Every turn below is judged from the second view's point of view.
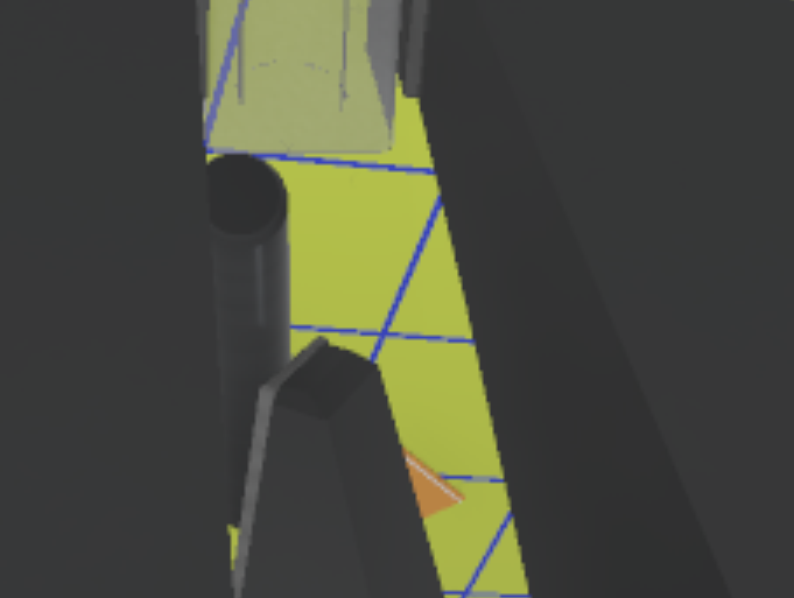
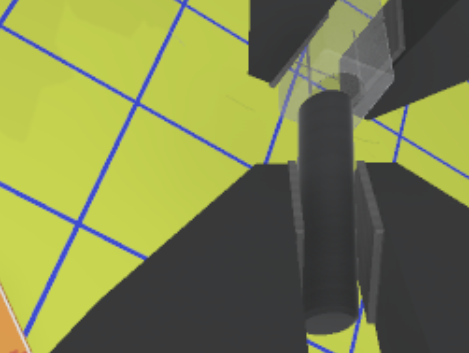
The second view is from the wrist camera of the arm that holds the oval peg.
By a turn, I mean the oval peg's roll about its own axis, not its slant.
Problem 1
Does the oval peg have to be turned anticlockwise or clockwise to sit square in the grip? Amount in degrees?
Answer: 28 degrees anticlockwise
